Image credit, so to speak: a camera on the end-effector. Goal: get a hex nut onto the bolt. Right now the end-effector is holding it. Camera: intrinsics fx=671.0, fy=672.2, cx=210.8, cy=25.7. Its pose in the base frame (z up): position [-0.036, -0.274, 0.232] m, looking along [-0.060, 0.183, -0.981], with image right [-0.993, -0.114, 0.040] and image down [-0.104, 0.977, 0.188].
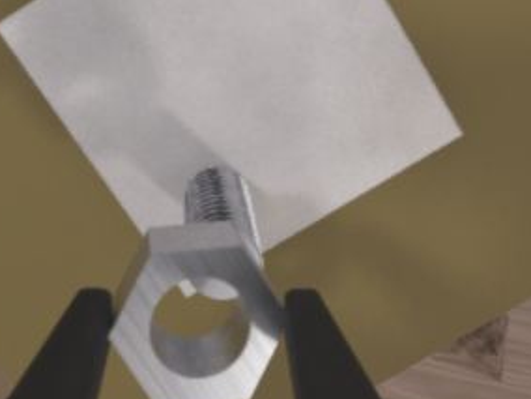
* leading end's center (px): (192, 292)
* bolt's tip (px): (224, 266)
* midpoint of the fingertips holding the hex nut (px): (198, 311)
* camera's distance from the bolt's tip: 14.2 cm
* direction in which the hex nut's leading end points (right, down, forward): [-0.12, -0.02, 0.99]
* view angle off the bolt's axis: 31°

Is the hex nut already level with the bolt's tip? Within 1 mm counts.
no
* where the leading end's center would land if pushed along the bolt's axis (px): (191, 261)

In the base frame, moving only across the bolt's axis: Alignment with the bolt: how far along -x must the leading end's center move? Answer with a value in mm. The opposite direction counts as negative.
+6.5

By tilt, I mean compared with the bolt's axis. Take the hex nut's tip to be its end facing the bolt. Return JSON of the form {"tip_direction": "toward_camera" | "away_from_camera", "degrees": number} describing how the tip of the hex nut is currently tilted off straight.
{"tip_direction": "away_from_camera", "degrees": 9}

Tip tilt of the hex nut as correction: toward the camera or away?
As correction, the tip should be tilted 9° toward the camera.

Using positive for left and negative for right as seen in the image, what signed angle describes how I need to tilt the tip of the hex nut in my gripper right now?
-5°

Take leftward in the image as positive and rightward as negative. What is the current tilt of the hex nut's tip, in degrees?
5°

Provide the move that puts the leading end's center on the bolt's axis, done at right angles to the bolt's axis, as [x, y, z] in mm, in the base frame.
[-6.5, 0.5, 0.0]

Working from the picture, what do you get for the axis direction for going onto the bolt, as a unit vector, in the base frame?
[0.00, 0.00, -1.00]

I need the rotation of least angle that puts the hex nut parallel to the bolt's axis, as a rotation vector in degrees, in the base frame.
[-10, 4, 0]

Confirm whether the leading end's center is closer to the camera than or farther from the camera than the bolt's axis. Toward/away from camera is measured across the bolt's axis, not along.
closer

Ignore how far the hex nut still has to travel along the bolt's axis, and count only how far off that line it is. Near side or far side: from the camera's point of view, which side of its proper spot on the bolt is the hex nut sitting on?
Near side
